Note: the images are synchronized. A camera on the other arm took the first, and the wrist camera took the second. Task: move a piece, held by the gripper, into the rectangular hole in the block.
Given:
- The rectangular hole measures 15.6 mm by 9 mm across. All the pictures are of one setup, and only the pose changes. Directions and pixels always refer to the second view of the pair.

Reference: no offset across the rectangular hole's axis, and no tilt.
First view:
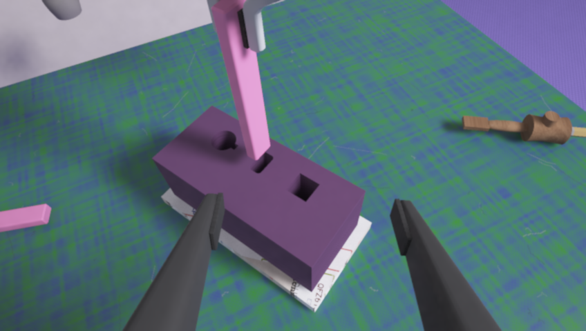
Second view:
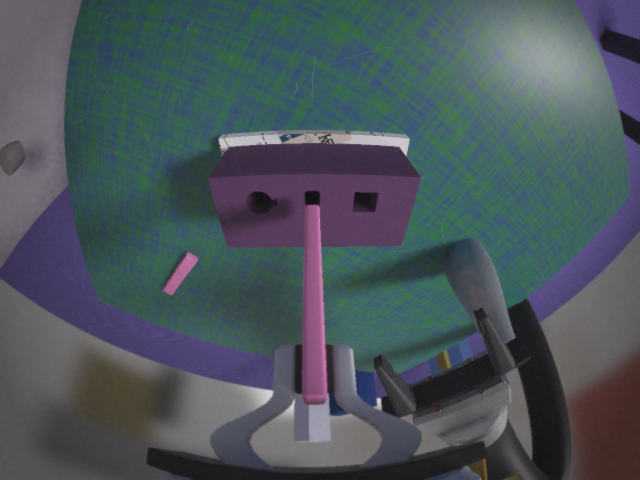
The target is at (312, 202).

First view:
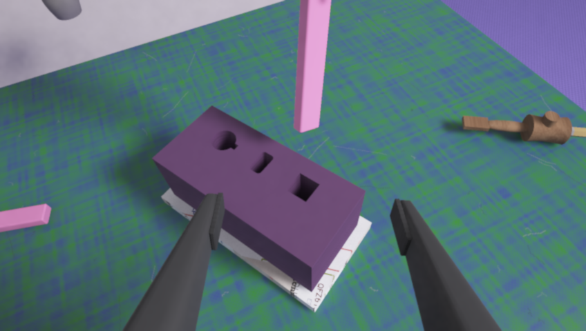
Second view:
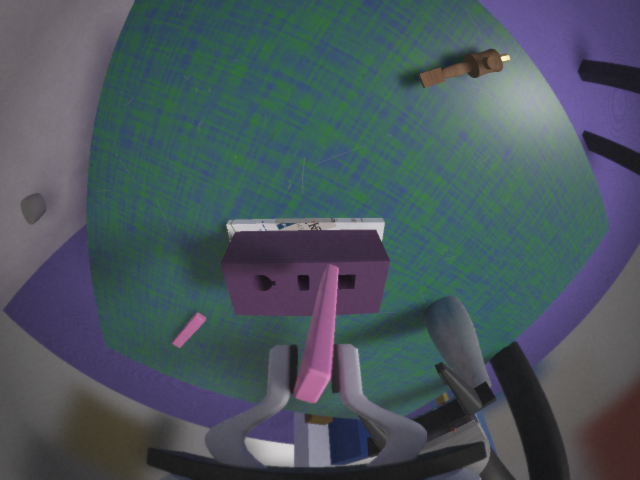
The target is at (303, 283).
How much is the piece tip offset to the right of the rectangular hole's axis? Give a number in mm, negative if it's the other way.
17.8
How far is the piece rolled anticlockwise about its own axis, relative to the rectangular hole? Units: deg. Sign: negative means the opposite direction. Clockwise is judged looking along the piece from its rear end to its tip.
-19
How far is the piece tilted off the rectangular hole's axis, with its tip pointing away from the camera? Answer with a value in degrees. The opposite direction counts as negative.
19
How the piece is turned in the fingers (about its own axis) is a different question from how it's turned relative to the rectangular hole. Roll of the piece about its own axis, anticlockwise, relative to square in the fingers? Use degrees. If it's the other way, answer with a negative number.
-20
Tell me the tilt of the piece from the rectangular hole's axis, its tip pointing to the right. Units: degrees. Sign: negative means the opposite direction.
7
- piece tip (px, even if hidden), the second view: (329, 274)
